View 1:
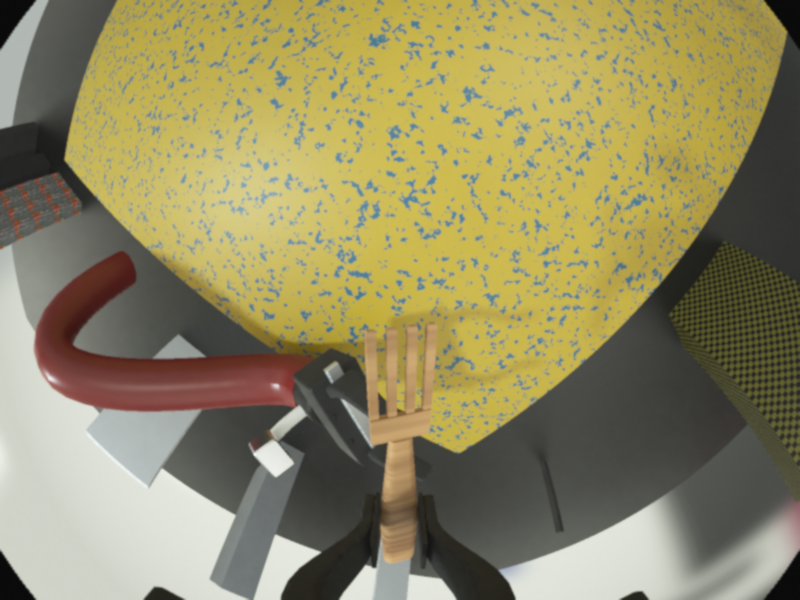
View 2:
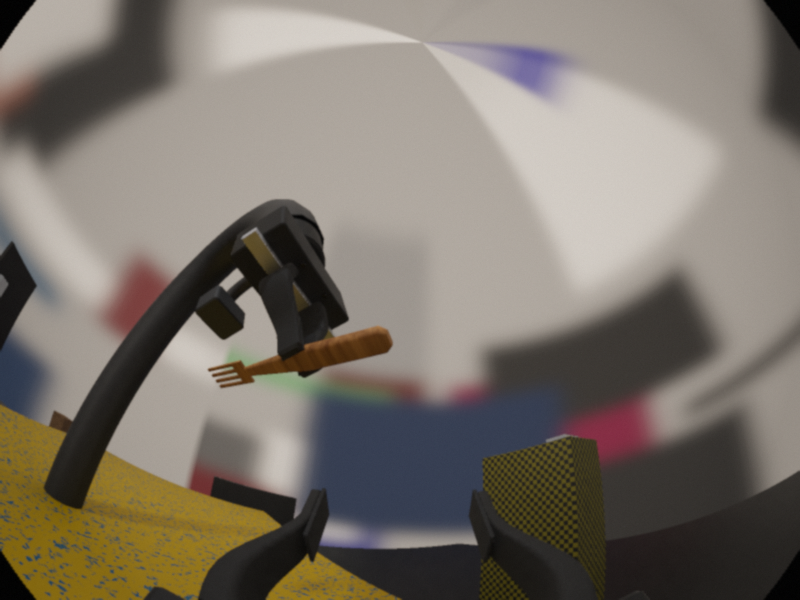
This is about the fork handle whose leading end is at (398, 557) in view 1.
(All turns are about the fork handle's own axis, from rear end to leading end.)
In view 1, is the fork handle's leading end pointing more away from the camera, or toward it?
Away
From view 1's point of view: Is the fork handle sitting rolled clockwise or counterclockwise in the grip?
Counterclockwise
